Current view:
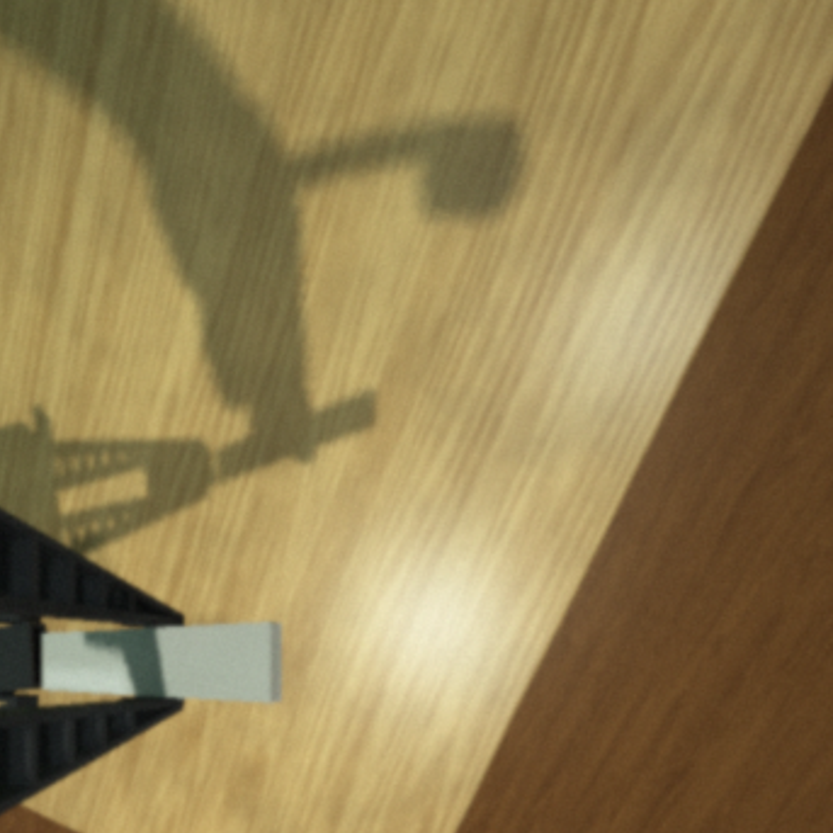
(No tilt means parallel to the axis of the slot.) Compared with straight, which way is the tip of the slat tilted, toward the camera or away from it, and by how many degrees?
Away from the camera, 10°
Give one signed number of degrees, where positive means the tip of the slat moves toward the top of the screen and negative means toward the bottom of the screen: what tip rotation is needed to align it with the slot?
-4
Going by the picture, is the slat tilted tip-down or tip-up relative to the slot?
tip-up
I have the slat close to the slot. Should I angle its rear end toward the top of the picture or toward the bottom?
Top
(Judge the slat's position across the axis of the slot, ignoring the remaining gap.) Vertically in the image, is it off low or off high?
Low
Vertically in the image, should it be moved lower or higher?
Higher
